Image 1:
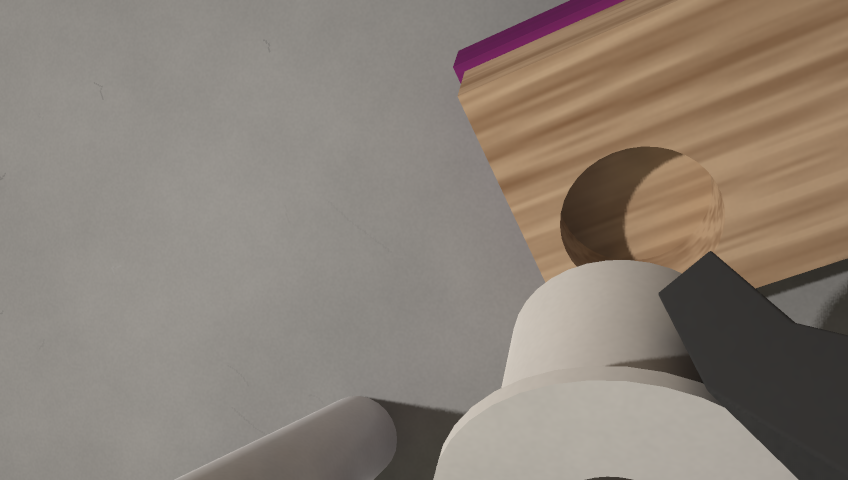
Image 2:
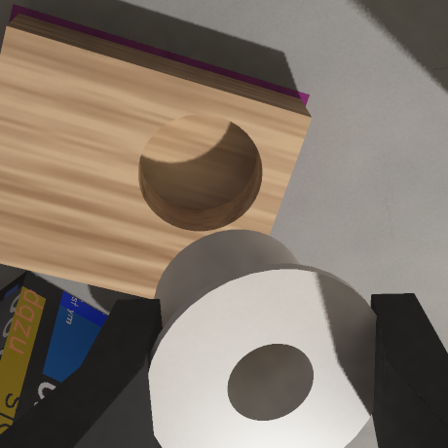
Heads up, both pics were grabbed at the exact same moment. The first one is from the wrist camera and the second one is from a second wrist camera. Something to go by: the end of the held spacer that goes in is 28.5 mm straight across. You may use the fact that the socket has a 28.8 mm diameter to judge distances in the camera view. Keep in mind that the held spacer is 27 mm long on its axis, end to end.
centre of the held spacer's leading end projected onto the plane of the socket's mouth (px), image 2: (216, 204)
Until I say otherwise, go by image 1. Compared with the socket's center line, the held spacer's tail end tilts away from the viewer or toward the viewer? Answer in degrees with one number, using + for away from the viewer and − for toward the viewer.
+5
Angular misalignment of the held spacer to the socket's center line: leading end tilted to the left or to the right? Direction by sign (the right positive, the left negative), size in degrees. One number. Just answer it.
+7
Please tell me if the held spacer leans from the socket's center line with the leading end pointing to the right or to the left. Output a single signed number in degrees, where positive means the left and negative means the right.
-7
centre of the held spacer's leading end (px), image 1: (623, 352)
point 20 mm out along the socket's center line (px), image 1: (655, 276)
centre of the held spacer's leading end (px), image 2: (231, 301)
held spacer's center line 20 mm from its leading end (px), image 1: (618, 470)
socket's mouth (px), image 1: (641, 222)
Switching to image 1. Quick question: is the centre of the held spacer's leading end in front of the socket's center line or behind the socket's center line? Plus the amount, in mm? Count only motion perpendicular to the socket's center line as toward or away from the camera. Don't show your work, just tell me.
in front, 5.2 mm
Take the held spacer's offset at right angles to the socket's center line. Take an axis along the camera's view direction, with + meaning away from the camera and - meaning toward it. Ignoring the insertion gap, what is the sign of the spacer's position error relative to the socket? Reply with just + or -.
-
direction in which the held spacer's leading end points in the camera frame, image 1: [0.22, -0.53, 0.82]
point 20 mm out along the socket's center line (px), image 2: (204, 207)
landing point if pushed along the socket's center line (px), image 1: (598, 204)
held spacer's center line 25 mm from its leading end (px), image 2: (267, 374)
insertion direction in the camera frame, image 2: [-0.12, -0.39, 0.92]
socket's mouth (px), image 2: (200, 174)
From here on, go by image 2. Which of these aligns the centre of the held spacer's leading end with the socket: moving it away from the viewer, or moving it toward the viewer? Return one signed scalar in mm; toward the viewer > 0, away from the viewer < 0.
+8.0
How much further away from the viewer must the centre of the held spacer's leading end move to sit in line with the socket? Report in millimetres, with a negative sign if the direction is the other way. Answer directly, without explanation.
-8.0
